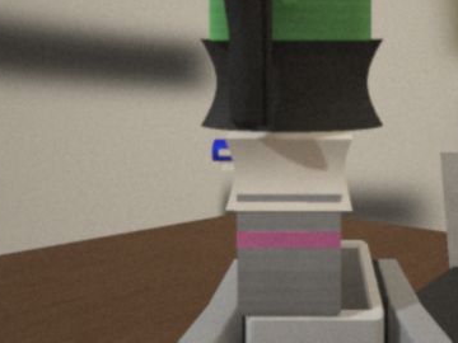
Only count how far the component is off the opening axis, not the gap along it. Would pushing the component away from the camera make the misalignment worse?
No
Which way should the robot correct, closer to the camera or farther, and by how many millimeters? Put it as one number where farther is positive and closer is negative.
+4 mm
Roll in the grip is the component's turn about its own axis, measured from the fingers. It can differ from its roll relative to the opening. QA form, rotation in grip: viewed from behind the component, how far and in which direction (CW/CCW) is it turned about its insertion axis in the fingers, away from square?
30° CCW
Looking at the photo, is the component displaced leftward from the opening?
Yes
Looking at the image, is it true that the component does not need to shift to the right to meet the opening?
No
